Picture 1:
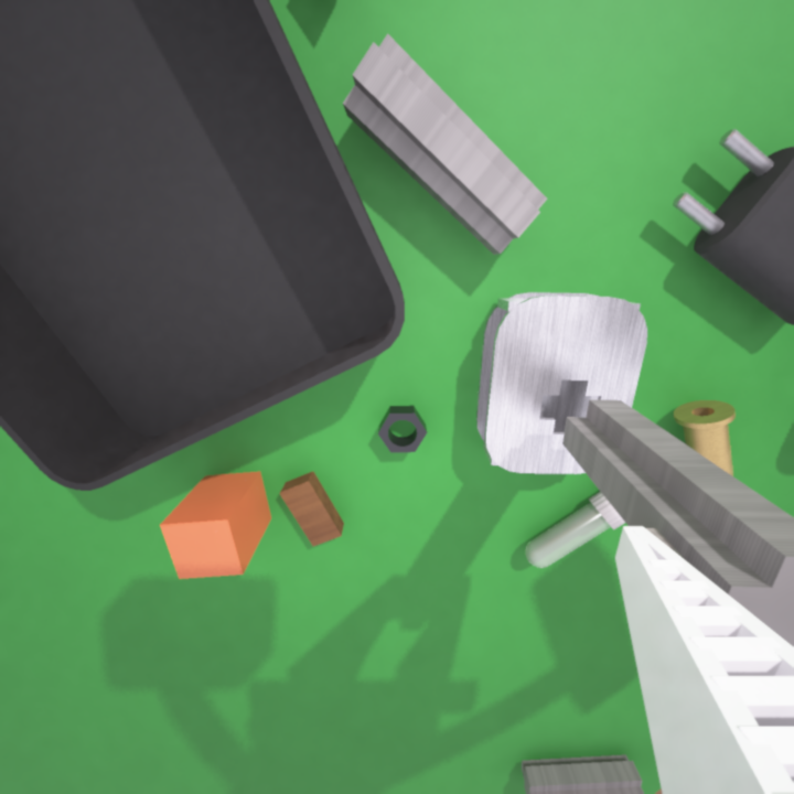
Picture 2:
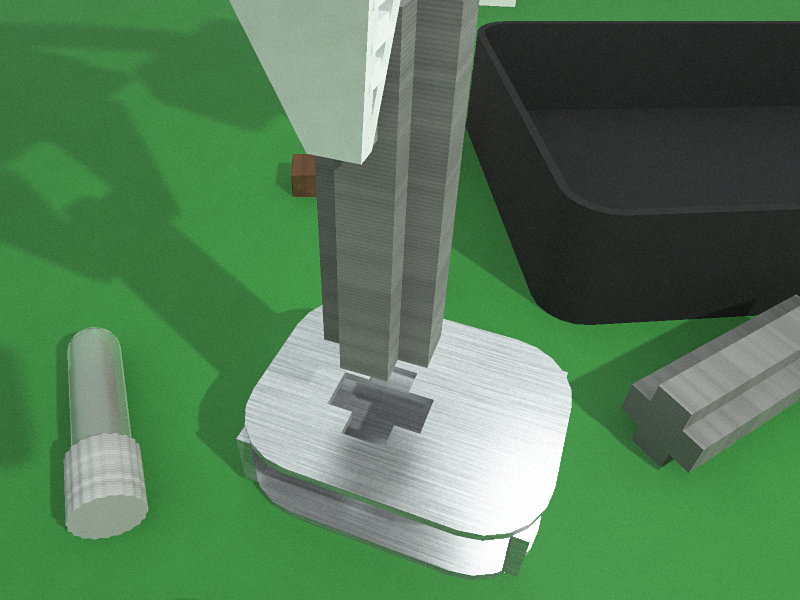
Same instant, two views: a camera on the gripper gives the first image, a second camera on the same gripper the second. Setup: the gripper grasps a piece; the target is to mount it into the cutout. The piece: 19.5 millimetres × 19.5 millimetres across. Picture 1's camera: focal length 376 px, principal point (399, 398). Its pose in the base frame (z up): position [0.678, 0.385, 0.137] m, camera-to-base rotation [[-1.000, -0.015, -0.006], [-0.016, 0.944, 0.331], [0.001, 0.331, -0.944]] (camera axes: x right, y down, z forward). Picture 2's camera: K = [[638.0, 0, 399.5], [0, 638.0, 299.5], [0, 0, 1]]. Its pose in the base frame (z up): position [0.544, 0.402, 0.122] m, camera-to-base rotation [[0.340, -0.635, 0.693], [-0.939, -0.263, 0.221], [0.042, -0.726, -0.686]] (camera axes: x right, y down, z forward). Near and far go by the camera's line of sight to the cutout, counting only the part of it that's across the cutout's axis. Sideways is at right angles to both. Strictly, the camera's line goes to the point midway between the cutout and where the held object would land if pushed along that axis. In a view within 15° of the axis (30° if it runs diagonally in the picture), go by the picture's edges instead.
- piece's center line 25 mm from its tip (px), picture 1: (648, 477)
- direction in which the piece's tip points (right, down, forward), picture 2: [-0.04, 0.75, 0.65]
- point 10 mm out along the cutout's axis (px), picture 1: (583, 419)
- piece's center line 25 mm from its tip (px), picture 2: (386, 222)
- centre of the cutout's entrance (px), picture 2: (381, 401)
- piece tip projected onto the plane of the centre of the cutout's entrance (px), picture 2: (380, 401)
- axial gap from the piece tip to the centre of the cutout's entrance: 19.0 mm
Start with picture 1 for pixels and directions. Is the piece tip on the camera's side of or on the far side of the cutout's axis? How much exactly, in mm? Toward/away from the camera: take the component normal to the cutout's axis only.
0.0 mm
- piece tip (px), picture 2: (383, 337)
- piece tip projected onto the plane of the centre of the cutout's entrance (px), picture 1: (570, 408)
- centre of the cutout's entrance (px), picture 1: (570, 408)
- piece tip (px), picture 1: (598, 431)
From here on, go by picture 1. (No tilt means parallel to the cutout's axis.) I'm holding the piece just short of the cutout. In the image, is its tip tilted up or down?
Up
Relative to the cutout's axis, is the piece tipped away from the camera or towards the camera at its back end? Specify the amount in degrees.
1.2 degrees towards
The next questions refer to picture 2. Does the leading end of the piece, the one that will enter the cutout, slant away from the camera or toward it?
toward
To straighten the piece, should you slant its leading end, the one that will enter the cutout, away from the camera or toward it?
away
